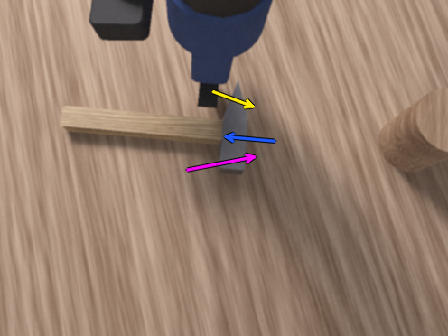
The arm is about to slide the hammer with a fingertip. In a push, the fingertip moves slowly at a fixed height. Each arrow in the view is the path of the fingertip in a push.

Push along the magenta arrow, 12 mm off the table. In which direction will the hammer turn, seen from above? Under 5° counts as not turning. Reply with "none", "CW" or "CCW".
CCW

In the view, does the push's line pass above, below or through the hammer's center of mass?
Below it

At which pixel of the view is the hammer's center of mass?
(223, 134)

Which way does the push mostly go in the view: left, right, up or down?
right

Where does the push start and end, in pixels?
From (187, 169) to (253, 157)
